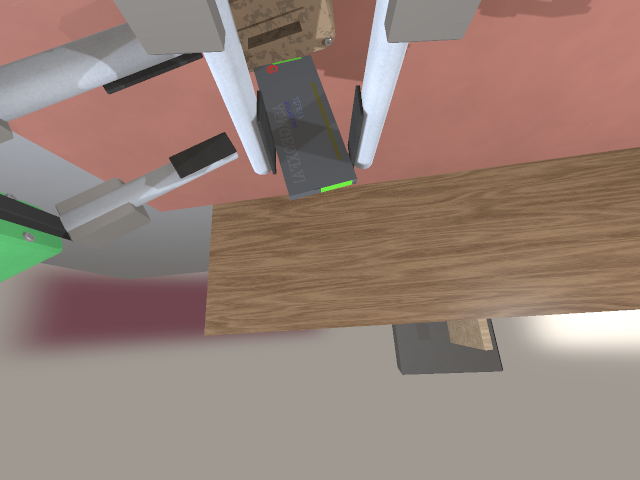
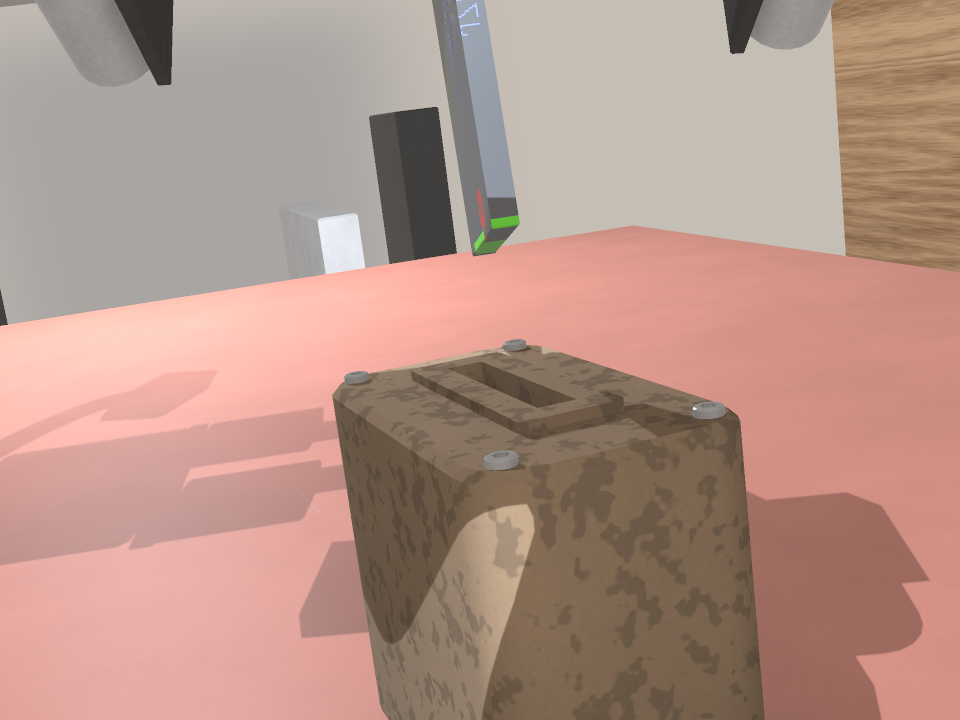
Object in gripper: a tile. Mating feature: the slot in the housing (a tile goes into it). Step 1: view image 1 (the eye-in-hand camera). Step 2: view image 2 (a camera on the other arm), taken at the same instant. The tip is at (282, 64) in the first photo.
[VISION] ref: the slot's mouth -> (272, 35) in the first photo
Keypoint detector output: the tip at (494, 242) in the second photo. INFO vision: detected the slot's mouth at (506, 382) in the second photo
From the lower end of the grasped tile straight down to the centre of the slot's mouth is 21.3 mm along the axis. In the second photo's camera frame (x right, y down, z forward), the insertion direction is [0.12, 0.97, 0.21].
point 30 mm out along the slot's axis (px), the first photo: (272, 74)
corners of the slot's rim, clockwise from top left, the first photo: (242, 40), (299, 20), (302, 31), (247, 49)
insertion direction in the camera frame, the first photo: [-0.06, -0.95, 0.30]
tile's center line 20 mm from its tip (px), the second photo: (474, 116)
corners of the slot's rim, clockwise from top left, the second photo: (447, 368), (481, 361), (576, 399), (537, 408)
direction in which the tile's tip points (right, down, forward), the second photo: [0.16, 0.99, -0.01]
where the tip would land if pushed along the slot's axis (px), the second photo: (510, 374)
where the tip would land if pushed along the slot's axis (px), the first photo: (281, 37)

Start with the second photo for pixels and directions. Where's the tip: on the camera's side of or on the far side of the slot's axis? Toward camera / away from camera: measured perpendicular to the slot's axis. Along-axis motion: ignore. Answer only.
far side

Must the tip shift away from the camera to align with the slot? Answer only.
no

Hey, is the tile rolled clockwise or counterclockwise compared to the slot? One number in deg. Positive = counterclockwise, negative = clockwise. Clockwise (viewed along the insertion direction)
-15

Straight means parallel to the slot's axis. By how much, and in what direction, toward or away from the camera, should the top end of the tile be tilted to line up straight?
13° toward the camera

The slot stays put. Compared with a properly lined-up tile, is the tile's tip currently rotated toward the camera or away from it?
The tip is rotated 13° toward the camera.

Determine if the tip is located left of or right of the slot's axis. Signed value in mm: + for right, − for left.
1

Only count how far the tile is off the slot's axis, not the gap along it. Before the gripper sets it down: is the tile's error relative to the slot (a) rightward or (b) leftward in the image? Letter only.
a

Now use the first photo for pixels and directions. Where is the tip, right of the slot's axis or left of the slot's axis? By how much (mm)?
6 mm right

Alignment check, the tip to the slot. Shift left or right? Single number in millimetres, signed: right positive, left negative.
-6

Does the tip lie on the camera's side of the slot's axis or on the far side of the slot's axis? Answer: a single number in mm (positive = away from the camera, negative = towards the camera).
1

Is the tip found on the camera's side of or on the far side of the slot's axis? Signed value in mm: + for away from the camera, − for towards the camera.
1

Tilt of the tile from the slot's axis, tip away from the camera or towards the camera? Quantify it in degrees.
2° away

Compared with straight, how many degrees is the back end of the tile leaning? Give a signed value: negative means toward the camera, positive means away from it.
-2°
